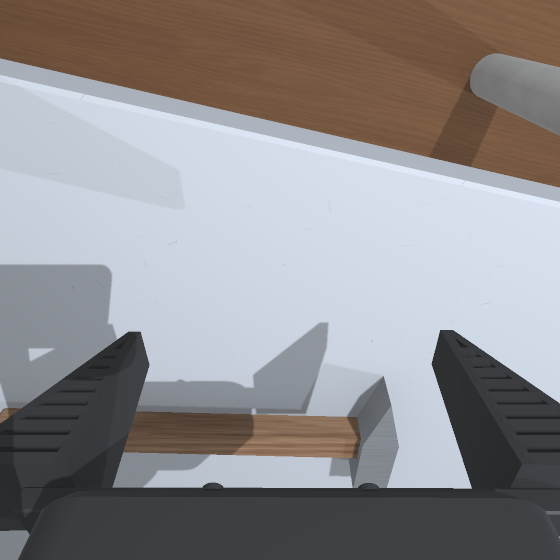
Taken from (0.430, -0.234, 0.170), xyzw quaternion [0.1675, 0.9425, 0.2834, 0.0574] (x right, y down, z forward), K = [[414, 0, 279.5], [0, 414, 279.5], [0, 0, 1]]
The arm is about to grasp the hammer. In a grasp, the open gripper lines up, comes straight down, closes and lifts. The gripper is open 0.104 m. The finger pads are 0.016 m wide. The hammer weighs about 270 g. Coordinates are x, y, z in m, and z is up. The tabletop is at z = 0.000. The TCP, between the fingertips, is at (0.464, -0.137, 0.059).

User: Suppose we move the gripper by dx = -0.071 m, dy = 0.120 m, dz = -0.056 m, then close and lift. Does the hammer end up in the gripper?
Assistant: No.

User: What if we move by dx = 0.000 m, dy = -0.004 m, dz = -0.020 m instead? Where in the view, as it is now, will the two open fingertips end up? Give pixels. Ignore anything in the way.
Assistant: (154, 306) and (418, 304)

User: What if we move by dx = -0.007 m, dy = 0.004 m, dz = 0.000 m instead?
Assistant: (167, 351) and (456, 350)
